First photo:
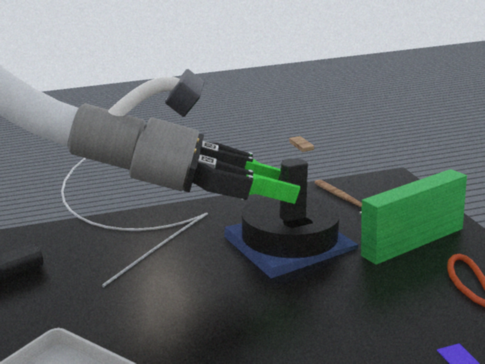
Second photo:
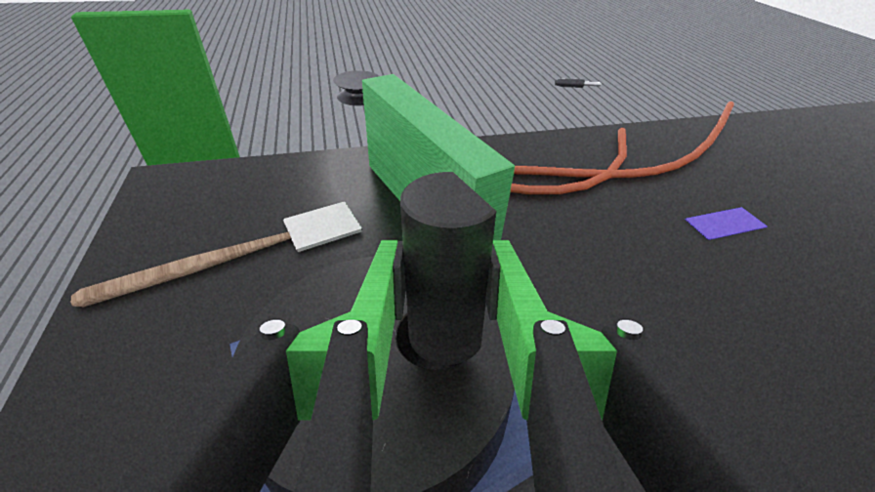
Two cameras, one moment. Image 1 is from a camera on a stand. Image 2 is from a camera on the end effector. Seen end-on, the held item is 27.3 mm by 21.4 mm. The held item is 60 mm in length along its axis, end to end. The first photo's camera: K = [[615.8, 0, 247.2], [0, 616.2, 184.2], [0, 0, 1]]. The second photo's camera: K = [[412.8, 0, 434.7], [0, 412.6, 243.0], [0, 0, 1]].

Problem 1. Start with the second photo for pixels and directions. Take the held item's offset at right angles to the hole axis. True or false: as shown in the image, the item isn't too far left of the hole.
True
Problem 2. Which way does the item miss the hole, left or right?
right
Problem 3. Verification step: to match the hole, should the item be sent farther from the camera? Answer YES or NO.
YES
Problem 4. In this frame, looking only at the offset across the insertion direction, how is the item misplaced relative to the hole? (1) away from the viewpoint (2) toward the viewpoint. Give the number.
2
